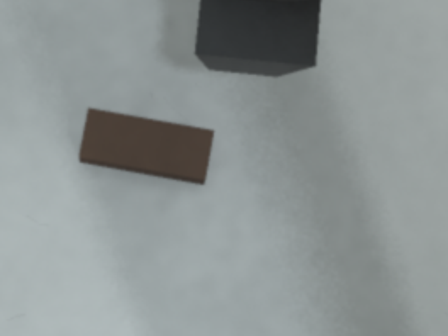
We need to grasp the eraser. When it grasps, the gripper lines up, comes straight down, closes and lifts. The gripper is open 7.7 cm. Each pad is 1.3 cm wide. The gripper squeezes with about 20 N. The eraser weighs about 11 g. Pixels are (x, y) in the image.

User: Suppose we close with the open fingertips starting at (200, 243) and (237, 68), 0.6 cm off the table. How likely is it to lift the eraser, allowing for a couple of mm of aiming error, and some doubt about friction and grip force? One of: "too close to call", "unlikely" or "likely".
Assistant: likely
